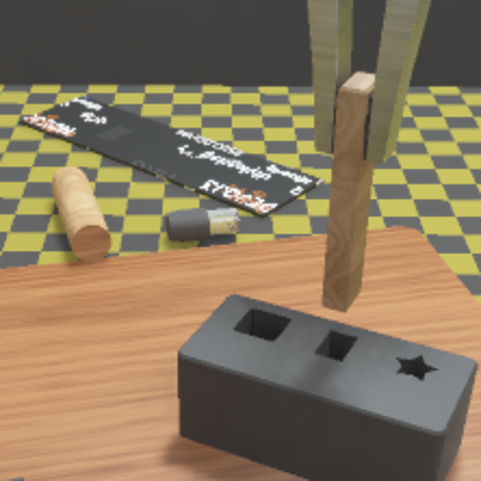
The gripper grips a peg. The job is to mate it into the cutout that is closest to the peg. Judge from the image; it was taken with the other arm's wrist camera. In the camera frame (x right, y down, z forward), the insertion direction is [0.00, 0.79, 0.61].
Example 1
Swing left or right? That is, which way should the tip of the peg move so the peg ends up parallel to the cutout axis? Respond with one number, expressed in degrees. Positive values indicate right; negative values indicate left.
-1

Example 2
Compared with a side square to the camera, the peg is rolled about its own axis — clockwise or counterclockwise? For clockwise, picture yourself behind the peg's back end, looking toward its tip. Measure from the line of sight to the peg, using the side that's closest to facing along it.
Clockwise
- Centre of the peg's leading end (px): [341, 300]
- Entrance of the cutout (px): [336, 345]
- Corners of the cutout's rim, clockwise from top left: [331, 330], [357, 337], [342, 361], [314, 353]
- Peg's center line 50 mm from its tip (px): [353, 162]
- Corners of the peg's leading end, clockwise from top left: [338, 289], [357, 293], [344, 312], [324, 307]
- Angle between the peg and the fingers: 0°
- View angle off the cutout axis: 55°

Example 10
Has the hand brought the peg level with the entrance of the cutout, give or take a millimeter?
No
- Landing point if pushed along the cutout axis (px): [336, 344]
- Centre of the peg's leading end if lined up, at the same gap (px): [341, 301]
